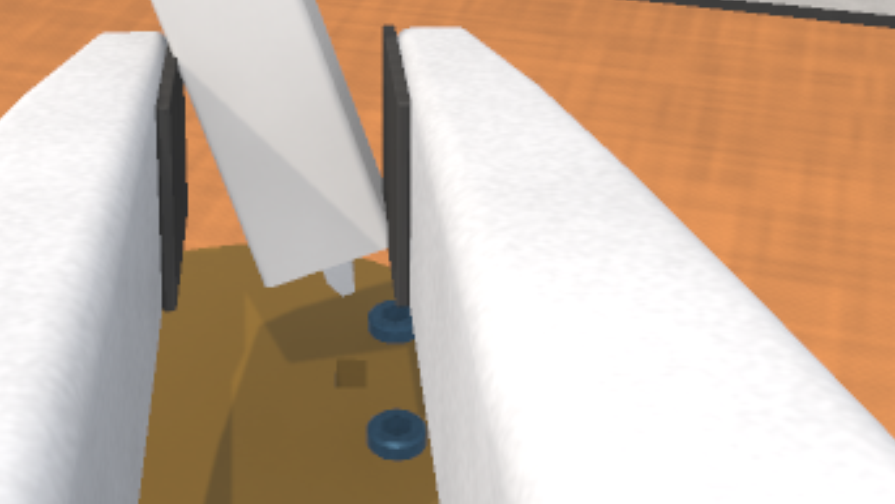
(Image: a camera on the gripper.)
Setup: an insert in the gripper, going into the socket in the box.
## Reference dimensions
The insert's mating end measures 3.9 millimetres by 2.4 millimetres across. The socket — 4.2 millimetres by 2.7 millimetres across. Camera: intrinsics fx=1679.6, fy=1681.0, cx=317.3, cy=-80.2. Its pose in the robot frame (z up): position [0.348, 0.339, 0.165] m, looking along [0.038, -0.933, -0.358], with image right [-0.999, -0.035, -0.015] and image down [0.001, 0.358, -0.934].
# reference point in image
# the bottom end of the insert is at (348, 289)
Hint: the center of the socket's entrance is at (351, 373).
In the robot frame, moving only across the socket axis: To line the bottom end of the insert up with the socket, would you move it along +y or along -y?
+y
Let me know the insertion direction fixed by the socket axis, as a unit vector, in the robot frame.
[0.00, 0.00, -1.00]
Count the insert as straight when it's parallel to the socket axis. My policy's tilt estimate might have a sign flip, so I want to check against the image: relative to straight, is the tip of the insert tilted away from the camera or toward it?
The tip is tilted toward the camera.
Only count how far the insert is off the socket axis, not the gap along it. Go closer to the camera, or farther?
Closer.
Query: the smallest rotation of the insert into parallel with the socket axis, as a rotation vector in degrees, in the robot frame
[-5, -19, 0]
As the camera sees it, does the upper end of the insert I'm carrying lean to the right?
No
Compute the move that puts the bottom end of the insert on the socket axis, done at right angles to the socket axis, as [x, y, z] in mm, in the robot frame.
[-0.2, 2.0, 0.0]
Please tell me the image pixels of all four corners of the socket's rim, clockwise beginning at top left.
(336, 359), (366, 359), (366, 387), (335, 387)
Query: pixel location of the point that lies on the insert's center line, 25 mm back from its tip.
(252, 40)
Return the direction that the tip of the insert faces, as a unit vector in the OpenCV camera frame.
[0.33, 0.91, 0.24]
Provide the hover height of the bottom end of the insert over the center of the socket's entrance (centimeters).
0.75 cm
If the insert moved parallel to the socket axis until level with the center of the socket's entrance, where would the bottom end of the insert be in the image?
(348, 360)
